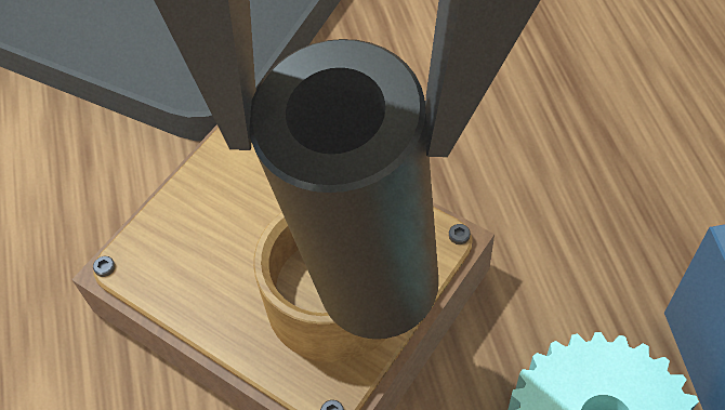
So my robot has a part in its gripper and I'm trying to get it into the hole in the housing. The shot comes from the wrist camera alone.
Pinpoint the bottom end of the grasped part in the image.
(378, 281)

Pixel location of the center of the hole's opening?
(326, 256)

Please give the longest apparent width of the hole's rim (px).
119 px

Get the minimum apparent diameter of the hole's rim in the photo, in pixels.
101 px

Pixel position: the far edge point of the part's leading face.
(370, 227)

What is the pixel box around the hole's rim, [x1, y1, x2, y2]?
[267, 207, 386, 309]

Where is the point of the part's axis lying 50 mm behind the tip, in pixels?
(357, 198)

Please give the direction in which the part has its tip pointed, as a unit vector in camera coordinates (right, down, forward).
[0.12, 0.41, 0.91]

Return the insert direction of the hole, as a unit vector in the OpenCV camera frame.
[0.06, 0.53, 0.85]

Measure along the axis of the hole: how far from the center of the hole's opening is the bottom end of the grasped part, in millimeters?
5.0 mm

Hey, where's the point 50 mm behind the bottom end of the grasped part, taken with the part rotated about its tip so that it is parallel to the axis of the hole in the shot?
(370, 170)

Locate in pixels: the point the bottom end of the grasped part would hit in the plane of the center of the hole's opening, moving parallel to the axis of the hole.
(379, 290)

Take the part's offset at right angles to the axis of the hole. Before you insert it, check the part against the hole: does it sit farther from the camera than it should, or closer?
Closer

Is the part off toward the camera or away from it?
toward

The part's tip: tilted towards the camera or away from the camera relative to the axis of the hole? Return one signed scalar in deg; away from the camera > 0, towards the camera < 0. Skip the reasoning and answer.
7

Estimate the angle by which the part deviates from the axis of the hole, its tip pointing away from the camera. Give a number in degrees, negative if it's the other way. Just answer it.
7

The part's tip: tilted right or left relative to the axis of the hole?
Right

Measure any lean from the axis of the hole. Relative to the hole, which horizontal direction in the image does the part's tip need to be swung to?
Left

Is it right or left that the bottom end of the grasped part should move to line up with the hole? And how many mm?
Left, 13.1 mm
